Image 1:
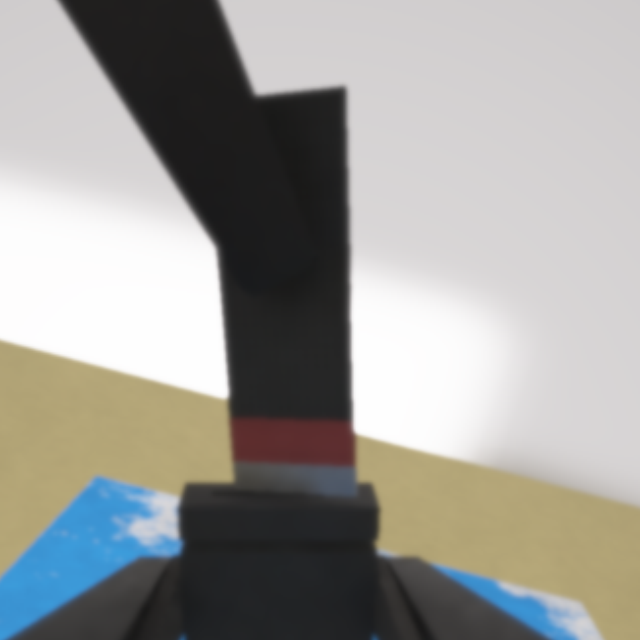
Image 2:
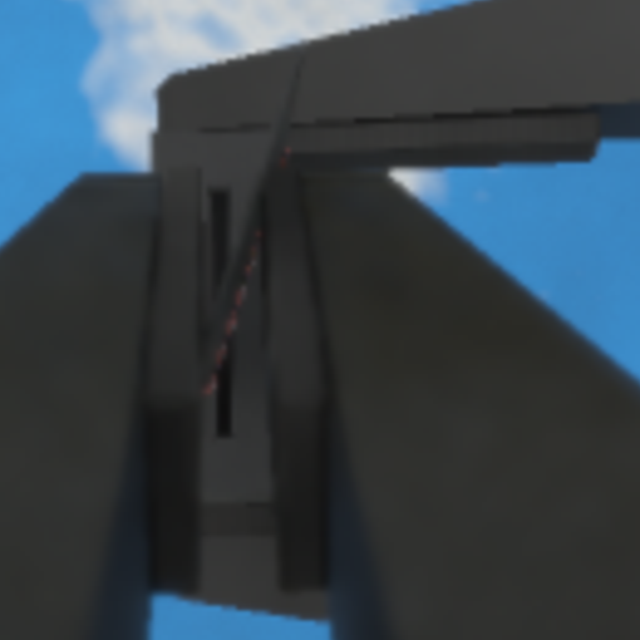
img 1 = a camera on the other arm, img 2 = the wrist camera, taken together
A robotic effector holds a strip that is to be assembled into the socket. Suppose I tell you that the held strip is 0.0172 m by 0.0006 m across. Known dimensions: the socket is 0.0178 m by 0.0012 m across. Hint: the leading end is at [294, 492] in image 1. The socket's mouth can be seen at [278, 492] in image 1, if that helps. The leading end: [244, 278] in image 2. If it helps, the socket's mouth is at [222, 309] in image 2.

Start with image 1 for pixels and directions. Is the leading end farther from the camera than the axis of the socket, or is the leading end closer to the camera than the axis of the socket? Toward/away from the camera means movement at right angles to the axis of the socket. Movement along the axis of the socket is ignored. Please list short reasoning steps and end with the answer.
Leading end at [294, 492], socket at [278, 492]
Gap along the axis ≈ 0.6 mm
Pushed straight in, it lands at [294, 496]
Its miss has a component of 3.9 px closer to the camera
Scale that way ≈ 2.43 px/mm
Offset = 3.9 / 2.43 = 1.6 mm
=> Closer
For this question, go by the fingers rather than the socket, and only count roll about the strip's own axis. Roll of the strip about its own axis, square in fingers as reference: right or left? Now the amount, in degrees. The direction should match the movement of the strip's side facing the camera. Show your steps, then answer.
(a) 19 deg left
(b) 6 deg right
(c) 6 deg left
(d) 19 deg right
Across its leading end, its midline runs from [236, 489] to [355, 495]
Square in the fingers, that would run from [232, 495] to [357, 488]
So it's rolled about 19° left
=> a
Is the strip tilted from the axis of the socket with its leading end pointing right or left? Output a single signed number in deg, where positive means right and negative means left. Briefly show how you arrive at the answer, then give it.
Leading end at [294, 492]
30 mm back along its center line: [281, 256]
If it were straight, that would be at [296, 256]
The difference has a component of 14.7 px left
At about 8.29 px/mm, that's 14.7 / 8.29 = 1.8 mm
Its tail end leans asin(1.8 / 30) = 3° that way, so its leading end points right
=> 3
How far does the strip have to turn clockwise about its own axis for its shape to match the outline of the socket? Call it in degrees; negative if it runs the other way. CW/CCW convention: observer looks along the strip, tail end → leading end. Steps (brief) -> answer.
Across its leading end, its midline runs from [236, 489] to [355, 495]
Matched to the socket, that would run from [232, 495] to [357, 488]
So it's rolled about 19° clockwise
=> -19
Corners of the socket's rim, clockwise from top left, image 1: [213, 491], [343, 491], [344, 494], [213, 494]
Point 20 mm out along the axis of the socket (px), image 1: [278, 343]
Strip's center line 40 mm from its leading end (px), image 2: [249, 218]
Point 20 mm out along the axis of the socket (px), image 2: [219, 269]
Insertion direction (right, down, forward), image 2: [-0.03, 0.25, 0.97]
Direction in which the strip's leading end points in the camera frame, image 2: [-0.03, 0.19, 0.98]
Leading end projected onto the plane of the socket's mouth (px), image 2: [244, 279]
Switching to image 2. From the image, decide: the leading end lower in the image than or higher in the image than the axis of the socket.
Higher
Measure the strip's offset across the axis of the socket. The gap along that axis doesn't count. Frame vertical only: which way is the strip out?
Toward the top
